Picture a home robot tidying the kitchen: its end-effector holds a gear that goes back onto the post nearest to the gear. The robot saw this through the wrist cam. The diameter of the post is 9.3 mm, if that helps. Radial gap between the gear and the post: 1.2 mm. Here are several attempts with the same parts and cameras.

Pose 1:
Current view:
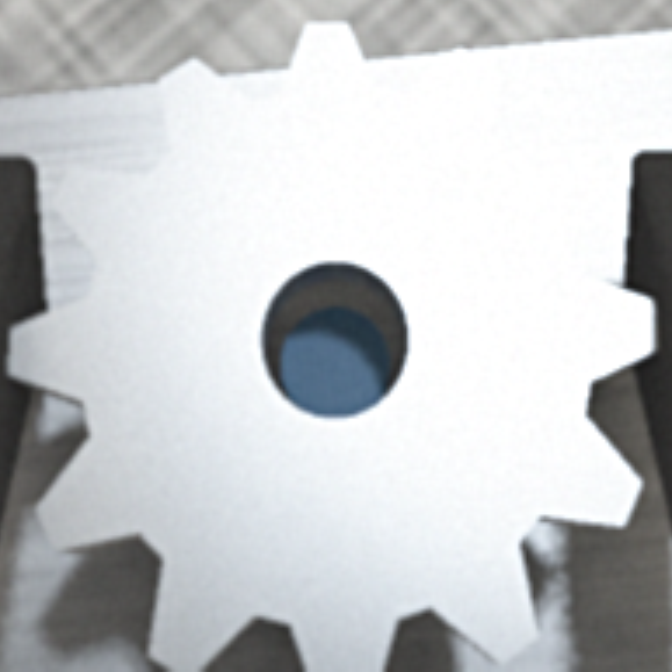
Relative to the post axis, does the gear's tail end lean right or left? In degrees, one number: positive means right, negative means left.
0

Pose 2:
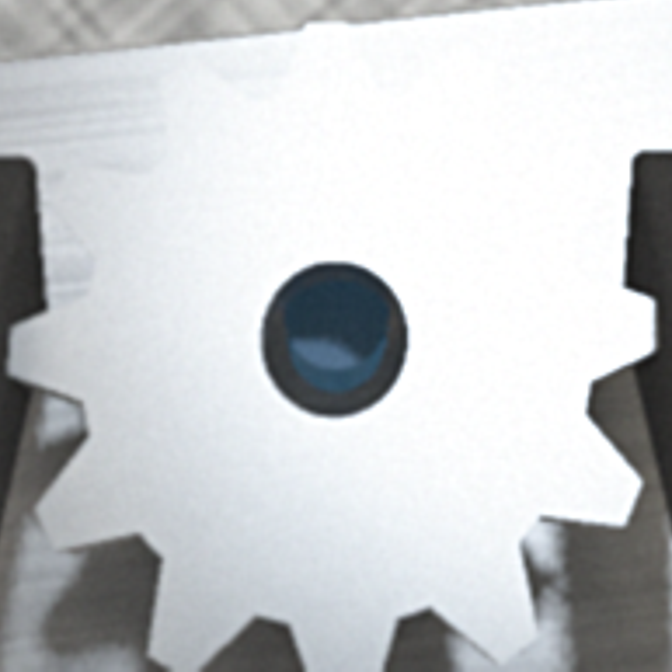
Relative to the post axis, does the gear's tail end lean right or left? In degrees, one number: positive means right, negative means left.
0

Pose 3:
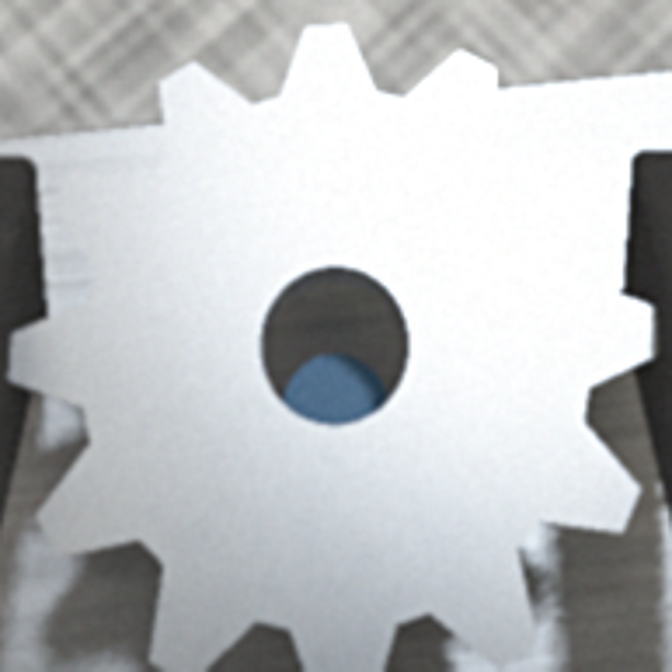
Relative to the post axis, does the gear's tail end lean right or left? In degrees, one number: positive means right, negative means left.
0

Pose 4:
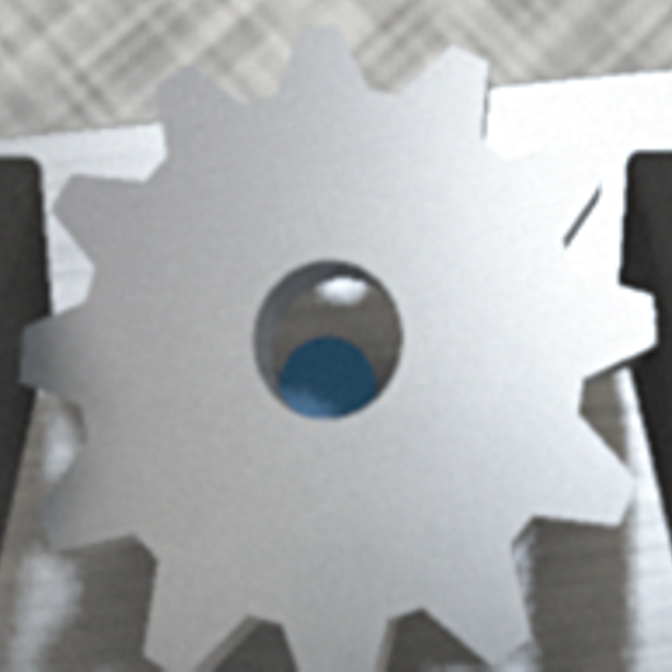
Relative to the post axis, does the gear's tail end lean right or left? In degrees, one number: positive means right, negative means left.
-7

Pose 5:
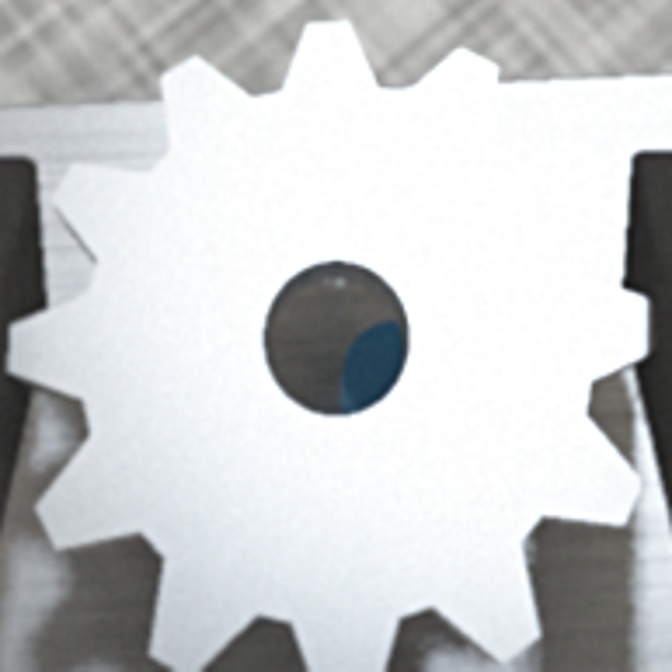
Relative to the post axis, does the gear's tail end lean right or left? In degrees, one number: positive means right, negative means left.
1
